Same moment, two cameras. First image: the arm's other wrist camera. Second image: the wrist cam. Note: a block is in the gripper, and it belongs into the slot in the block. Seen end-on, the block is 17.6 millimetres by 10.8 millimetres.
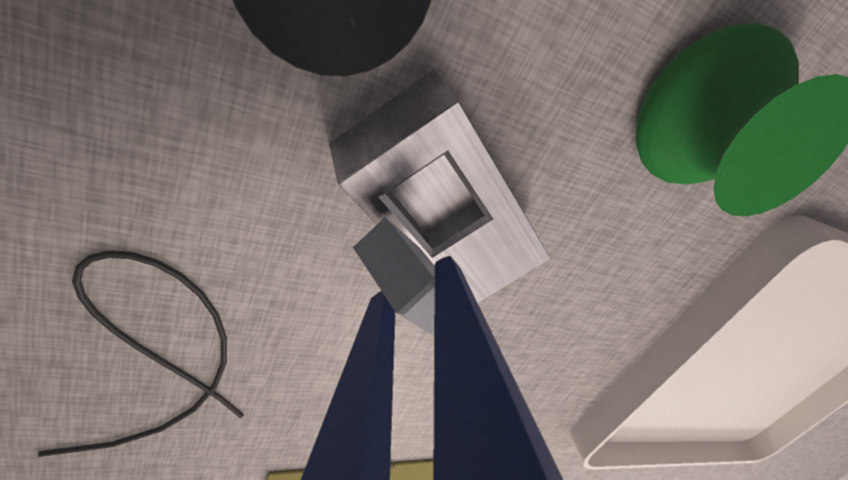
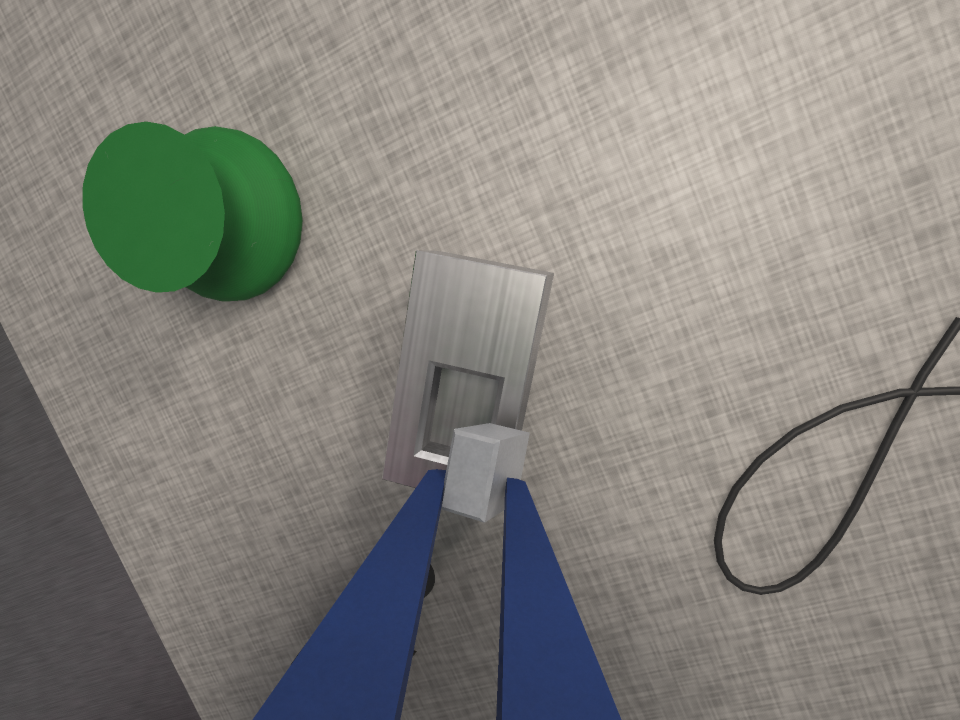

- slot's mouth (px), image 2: [457, 418]
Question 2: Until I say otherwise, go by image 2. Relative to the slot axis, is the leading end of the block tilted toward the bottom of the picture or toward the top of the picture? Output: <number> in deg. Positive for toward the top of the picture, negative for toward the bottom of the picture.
-13.1
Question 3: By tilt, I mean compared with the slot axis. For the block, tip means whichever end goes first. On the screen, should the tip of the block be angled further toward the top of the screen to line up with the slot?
Yes
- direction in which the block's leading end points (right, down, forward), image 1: [-0.50, -0.60, 0.63]
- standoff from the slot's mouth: 8 mm
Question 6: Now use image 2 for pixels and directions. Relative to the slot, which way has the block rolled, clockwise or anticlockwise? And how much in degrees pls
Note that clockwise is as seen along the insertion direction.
anticlockwise, 3.0°
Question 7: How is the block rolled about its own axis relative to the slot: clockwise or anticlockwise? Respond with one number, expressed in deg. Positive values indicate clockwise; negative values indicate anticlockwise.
-3.0
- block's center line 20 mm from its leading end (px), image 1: [426, 298]
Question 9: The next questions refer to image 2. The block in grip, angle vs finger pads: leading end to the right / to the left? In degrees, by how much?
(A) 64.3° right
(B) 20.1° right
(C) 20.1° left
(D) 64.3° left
B
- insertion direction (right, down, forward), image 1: [-0.25, -0.61, 0.75]
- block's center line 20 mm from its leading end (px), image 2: [475, 472]
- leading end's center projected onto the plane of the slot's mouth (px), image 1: [380, 227]
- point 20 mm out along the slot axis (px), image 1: [462, 256]
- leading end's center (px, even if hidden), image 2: [504, 461]
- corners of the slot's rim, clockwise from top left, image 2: [433, 367], [497, 381], [481, 468], [419, 452]
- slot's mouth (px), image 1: [439, 208]
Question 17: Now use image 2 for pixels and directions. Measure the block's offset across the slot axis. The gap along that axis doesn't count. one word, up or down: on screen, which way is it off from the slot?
down
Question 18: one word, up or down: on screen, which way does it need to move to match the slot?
up
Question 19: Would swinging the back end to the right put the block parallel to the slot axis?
yes
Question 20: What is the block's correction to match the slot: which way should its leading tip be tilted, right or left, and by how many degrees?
Left, 9.0 degrees
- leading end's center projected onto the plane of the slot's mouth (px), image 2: [509, 451]
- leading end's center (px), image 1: [386, 245]
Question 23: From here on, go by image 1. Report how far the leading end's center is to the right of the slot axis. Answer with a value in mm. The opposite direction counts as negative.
-16
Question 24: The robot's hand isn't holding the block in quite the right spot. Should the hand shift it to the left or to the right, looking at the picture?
It should shift it to the right.
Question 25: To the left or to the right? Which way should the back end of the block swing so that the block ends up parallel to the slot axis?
left
